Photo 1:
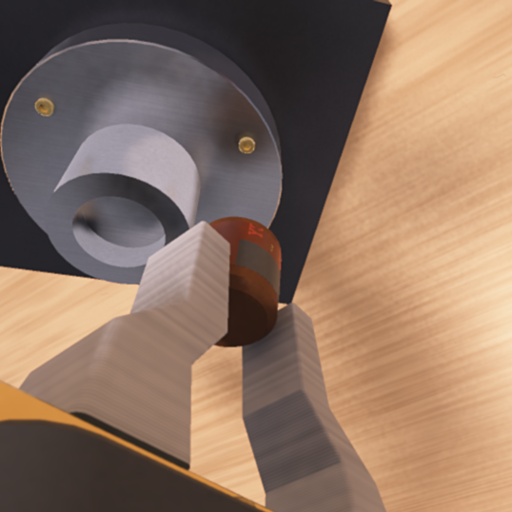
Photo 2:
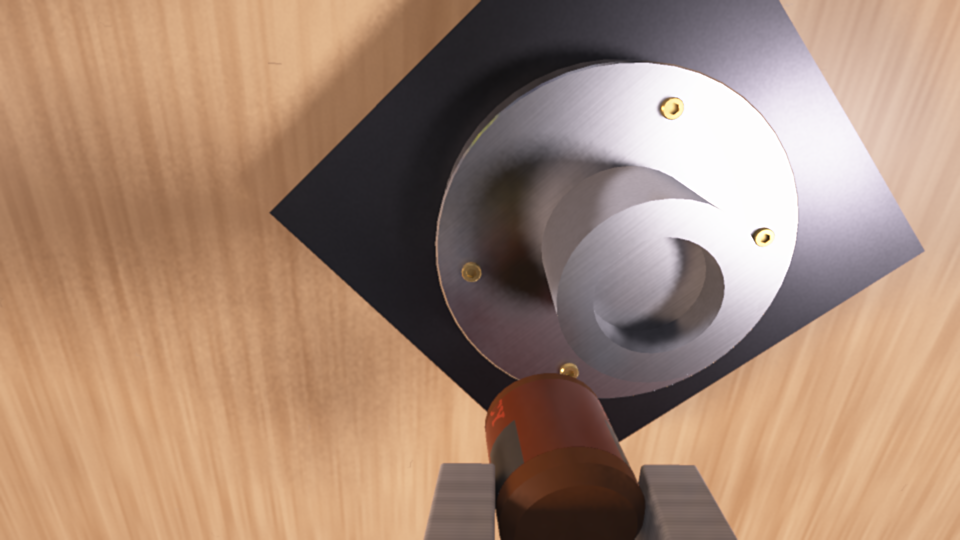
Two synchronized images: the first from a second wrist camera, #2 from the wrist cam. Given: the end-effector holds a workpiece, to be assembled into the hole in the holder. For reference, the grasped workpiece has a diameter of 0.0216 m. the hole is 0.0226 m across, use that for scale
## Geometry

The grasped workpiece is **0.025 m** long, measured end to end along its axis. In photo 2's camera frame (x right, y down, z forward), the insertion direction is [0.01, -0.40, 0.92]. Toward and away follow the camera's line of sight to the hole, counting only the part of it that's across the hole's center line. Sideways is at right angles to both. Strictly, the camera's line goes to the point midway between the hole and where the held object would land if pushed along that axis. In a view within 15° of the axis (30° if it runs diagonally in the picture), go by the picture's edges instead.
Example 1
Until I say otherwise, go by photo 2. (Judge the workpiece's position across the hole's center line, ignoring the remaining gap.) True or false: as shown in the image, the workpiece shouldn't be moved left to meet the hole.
True

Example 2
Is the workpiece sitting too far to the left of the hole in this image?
Yes
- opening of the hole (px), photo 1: (119, 233)
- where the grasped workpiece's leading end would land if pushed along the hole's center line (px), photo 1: (239, 239)
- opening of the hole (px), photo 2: (658, 298)

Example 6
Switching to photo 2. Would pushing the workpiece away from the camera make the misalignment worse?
Yes

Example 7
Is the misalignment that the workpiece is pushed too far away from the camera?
Yes
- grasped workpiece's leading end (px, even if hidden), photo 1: (238, 248)
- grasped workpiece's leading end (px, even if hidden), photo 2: (541, 415)
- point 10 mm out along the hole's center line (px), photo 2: (678, 327)
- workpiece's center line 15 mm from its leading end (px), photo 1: (231, 287)
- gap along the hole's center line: 3.5 mm
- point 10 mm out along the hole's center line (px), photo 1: (110, 260)
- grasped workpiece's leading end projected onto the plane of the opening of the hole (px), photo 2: (539, 403)
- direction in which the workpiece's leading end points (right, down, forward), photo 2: [-0.08, -0.39, 0.92]

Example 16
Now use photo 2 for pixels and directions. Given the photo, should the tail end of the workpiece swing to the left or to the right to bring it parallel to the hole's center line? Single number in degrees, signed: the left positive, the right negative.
5

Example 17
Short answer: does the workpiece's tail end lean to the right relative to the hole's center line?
yes
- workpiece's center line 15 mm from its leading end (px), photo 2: (559, 477)
